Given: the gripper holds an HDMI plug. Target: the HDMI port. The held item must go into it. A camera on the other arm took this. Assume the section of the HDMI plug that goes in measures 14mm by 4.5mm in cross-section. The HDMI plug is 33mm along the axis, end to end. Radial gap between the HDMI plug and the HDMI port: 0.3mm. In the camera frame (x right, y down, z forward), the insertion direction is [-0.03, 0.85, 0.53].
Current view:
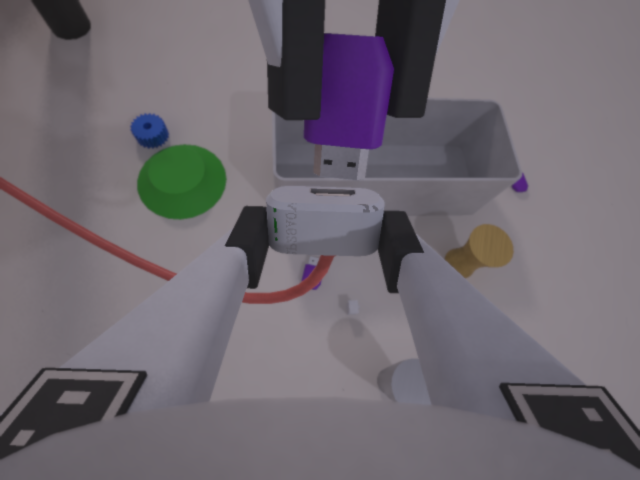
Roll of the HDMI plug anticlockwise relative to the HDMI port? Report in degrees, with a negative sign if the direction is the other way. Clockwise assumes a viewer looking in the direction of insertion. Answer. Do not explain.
-7
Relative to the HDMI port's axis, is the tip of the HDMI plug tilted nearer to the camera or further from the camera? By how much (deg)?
1° nearer
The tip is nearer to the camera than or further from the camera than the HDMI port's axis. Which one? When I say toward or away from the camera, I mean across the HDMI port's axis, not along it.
Nearer
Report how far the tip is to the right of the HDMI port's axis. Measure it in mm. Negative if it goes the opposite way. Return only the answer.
+2
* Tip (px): (338, 176)
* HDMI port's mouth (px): (332, 192)
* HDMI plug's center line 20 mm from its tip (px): (346, 96)
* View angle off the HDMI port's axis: 66°
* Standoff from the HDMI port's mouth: 12 mm
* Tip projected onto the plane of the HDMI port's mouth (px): (336, 214)
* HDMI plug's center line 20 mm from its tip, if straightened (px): (343, 96)
